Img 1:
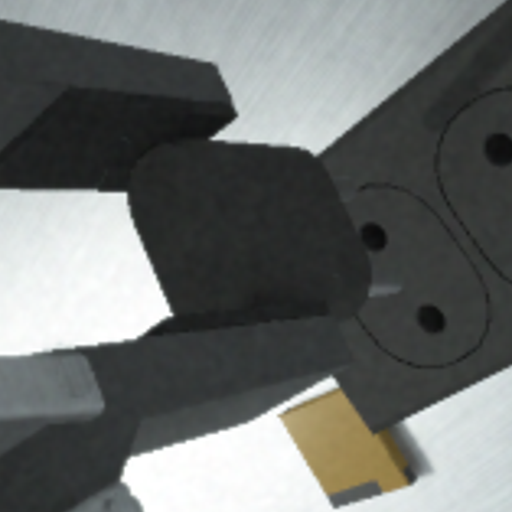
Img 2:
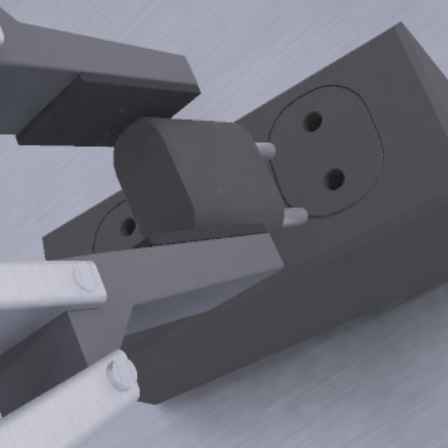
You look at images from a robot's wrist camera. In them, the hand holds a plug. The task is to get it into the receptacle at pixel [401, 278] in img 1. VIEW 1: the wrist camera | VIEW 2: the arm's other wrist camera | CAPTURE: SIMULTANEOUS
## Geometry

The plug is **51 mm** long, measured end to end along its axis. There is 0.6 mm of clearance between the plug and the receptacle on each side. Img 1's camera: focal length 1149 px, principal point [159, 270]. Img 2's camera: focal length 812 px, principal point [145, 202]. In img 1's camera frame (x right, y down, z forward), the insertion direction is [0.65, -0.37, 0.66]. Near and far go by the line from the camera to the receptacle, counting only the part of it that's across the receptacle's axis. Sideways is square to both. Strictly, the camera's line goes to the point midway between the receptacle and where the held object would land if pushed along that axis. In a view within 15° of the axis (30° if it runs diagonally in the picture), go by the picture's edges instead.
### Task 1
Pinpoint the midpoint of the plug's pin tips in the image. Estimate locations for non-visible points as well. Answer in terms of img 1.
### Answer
[371, 234]

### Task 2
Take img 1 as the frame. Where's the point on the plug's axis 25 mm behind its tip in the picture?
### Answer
[289, 236]

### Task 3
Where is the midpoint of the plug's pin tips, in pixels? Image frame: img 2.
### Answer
[285, 183]

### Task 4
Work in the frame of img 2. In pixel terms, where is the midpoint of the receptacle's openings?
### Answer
[322, 150]

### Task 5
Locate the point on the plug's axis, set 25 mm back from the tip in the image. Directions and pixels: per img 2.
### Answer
[227, 185]

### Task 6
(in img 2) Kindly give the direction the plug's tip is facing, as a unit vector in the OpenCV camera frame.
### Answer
[0.66, -0.04, 0.75]

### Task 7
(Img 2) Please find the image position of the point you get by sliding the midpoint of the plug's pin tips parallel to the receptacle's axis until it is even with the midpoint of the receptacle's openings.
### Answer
[304, 196]

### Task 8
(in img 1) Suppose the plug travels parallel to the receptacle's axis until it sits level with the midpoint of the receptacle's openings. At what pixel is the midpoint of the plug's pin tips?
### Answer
[402, 213]

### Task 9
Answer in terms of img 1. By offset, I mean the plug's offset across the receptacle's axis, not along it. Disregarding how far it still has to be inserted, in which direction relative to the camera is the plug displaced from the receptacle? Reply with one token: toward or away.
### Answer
toward

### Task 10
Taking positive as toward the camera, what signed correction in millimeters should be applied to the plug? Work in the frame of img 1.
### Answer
-9.0 mm

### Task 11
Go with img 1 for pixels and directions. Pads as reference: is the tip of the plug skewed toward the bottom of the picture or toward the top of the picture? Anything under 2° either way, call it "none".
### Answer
none

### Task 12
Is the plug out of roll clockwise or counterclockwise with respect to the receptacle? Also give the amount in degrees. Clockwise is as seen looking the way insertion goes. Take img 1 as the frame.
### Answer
0°

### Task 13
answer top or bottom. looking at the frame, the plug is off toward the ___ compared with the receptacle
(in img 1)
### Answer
top

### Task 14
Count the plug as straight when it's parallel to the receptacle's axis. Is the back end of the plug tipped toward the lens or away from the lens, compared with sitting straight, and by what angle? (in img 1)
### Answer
Toward the lens, 12°

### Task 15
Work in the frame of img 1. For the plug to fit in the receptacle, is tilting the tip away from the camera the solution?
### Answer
No

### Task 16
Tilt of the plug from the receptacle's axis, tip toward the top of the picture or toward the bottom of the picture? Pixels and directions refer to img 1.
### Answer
down

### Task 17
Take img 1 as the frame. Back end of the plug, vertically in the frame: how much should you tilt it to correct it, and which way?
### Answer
16°, down
